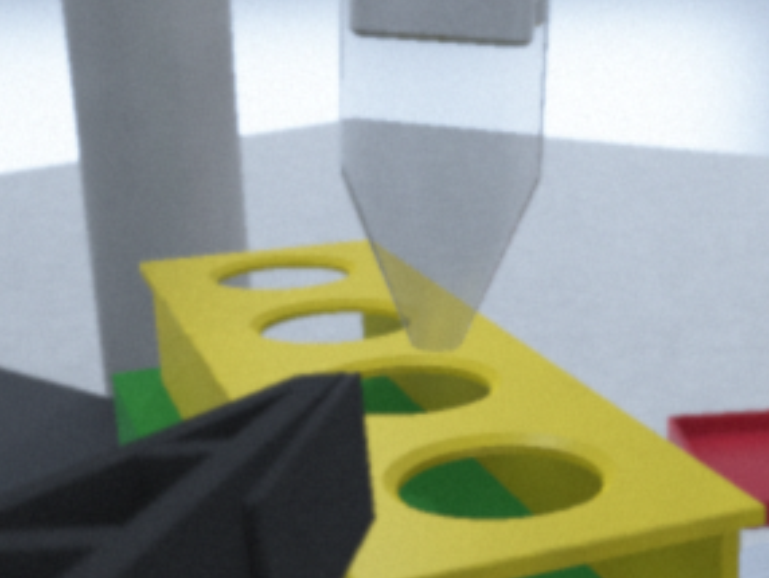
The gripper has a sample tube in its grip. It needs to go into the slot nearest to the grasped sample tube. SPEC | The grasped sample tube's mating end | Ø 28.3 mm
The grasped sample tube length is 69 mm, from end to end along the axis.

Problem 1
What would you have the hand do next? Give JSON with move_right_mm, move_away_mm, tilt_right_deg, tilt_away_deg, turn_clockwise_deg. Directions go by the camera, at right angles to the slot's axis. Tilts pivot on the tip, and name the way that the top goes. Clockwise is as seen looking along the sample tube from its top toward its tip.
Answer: {"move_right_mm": 8.8, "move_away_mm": 2.4, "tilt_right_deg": -4, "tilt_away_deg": 1, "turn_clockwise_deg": 0}

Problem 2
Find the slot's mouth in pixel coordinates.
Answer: [500, 472]

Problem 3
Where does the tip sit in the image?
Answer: [435, 344]

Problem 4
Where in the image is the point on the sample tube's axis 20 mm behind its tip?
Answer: [439, 209]

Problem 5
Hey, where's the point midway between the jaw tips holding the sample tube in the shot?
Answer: [455, 30]

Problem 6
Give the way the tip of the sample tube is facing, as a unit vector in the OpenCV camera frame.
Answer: [-0.07, 0.95, 0.29]

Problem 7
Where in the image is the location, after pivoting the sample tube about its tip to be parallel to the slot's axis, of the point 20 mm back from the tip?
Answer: [429, 208]

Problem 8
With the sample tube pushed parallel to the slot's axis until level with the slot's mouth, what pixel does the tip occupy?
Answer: [442, 481]

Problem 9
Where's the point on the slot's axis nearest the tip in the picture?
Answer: [496, 337]
